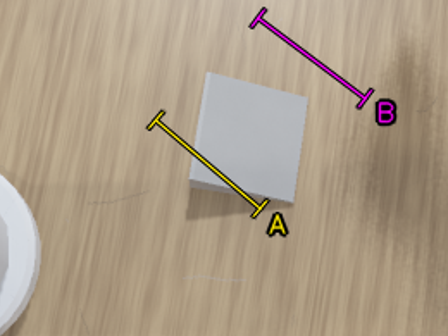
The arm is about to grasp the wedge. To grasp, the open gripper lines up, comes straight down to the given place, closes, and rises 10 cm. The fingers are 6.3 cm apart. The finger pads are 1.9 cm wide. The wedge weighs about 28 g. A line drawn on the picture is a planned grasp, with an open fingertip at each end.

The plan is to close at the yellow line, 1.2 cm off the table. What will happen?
It slips out of the fingers as they lift.
